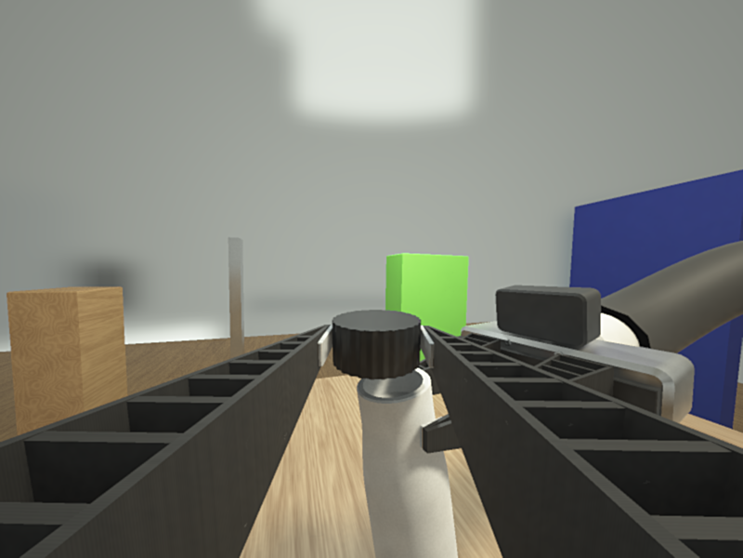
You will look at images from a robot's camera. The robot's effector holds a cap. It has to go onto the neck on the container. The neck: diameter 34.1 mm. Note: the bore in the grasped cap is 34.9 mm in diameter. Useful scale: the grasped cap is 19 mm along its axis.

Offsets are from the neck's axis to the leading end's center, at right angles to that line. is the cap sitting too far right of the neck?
no

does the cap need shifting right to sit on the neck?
yes

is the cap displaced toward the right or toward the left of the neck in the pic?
toward the left

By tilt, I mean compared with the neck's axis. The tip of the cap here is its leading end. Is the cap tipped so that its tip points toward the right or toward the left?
Its tip points toward the left.
